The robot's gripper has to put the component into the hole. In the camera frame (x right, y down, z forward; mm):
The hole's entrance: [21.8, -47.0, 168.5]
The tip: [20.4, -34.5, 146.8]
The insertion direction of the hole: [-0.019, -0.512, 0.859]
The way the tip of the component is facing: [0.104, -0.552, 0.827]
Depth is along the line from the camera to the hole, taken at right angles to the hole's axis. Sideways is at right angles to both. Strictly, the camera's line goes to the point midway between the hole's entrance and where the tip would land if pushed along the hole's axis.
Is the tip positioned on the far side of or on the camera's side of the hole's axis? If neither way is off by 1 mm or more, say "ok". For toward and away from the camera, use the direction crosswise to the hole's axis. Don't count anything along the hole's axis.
Camera's side
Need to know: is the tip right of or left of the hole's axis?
Left
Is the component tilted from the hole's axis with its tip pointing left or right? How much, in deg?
Right, 8°
